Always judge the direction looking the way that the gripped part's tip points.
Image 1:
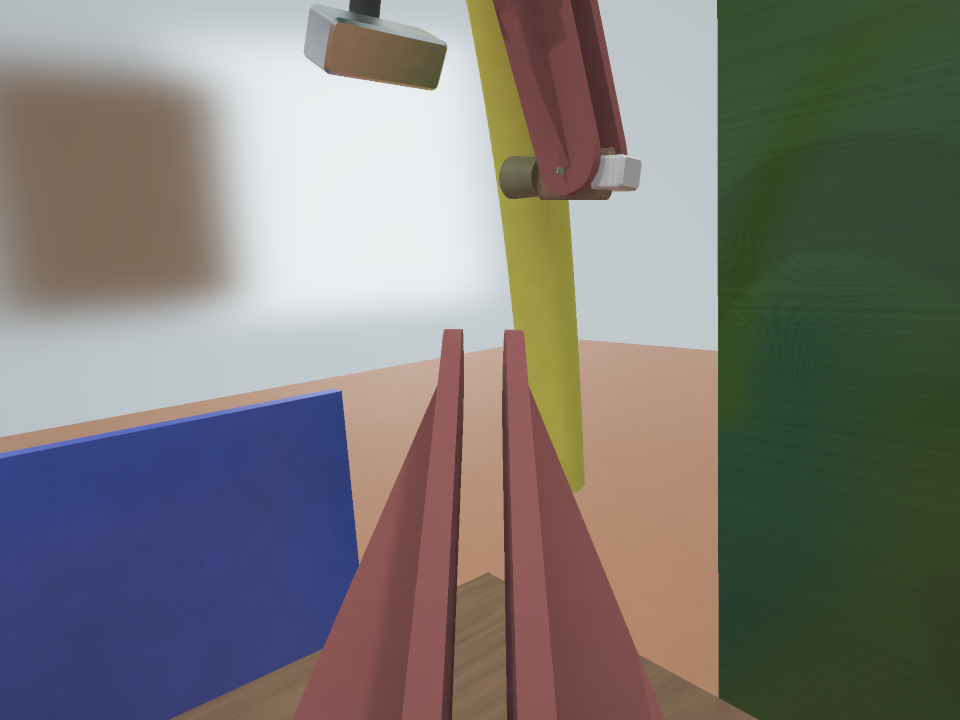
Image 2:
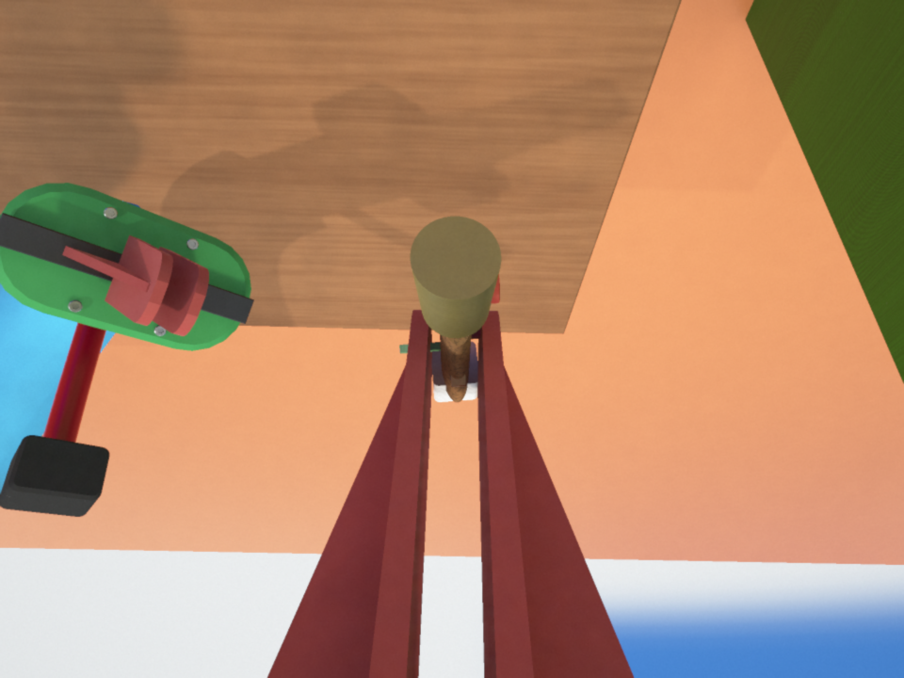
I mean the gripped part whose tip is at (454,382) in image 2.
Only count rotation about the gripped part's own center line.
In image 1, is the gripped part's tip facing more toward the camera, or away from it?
Toward

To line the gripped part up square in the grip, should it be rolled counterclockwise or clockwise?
Clockwise

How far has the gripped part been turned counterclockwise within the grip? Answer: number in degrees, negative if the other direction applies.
5.4
